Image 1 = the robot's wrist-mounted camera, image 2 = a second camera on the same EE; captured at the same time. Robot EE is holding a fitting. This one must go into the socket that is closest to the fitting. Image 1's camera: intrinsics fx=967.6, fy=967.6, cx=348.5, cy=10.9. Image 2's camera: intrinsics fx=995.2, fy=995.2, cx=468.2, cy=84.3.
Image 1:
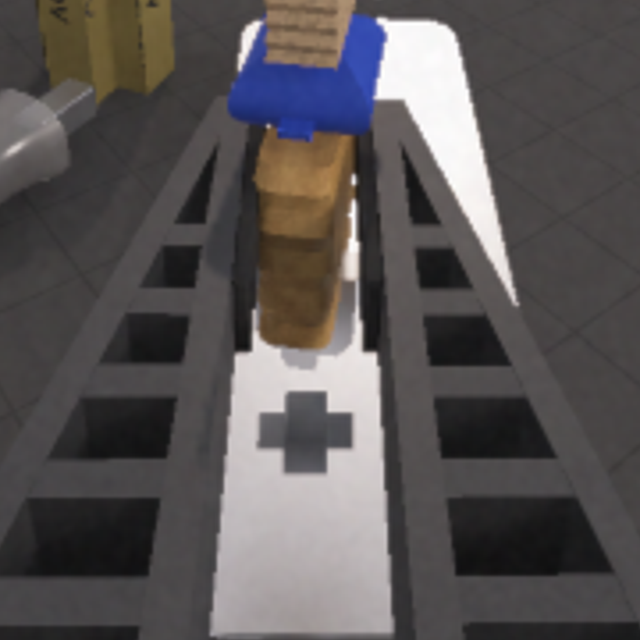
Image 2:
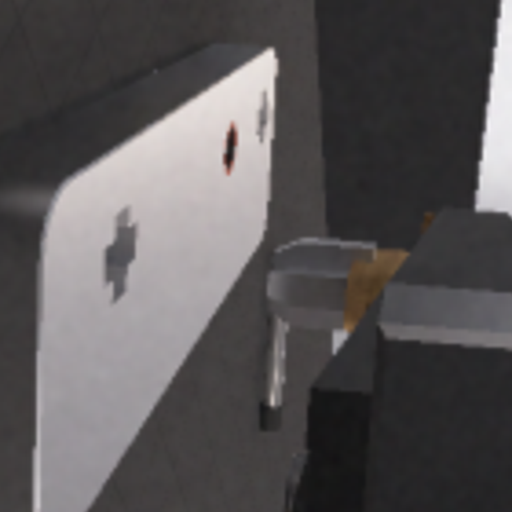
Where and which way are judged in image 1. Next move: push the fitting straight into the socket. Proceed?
No. Twist the fitting 9 degrees anticlockwise, as seen from its back end. Move the fitting 5.8 mm away from the viewer. Then slide it straight in.

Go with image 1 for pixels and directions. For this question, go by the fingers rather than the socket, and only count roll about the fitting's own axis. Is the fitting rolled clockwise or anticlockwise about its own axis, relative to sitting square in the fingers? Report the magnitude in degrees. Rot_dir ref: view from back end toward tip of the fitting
9 degrees clockwise
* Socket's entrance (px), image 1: (305, 430)
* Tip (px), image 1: (307, 342)
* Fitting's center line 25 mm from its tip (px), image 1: (309, 215)
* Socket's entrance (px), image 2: (120, 254)
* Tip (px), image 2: (273, 279)
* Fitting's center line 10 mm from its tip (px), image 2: (331, 284)
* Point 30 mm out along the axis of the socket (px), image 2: (291, 268)
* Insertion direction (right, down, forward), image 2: [-1.00, -0.09, -0.01]
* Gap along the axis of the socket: 27.8 mm
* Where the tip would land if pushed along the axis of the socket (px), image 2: (109, 265)
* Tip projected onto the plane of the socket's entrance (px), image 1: (305, 461)
